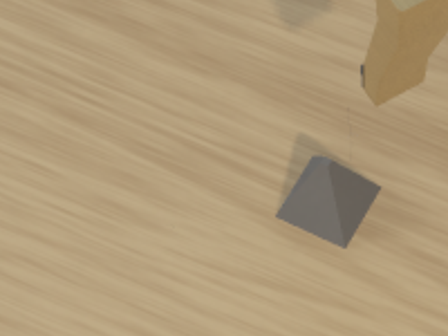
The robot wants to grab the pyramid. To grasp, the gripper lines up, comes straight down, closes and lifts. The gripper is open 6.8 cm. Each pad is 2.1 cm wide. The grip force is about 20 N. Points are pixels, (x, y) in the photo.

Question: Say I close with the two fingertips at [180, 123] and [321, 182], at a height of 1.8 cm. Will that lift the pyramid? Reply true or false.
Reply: false
